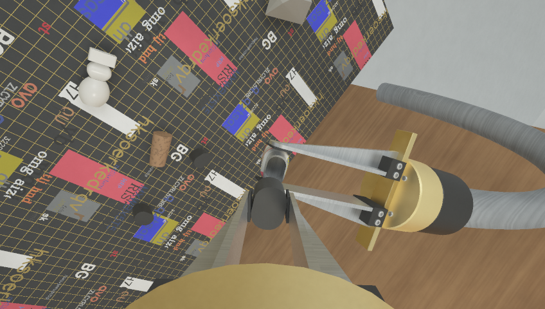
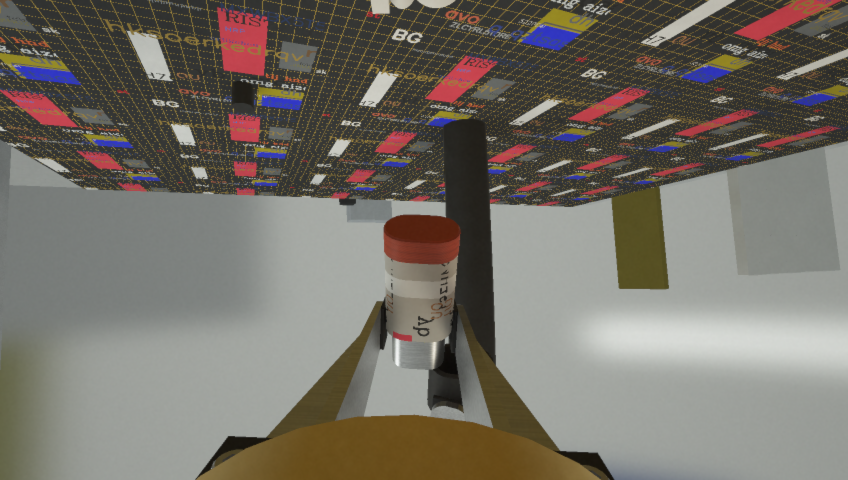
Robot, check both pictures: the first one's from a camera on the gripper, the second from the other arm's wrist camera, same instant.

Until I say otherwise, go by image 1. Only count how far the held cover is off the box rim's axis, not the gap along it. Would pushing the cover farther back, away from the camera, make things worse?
Yes
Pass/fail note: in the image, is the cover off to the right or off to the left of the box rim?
Off to the left
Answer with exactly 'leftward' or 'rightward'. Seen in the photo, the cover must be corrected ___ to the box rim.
rightward
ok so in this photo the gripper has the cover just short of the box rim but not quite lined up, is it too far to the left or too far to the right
too far to the left
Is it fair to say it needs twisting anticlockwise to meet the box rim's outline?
No
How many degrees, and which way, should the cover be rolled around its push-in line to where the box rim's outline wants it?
3° clockwise.
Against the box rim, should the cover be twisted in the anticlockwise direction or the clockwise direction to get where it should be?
clockwise
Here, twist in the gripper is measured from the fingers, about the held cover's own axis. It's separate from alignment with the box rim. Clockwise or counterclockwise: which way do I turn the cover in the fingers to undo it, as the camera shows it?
counterclockwise
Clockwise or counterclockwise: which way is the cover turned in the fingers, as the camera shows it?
clockwise
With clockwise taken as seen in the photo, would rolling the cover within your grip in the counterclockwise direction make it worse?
No
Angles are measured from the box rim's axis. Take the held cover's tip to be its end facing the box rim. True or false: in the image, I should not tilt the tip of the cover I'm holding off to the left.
True
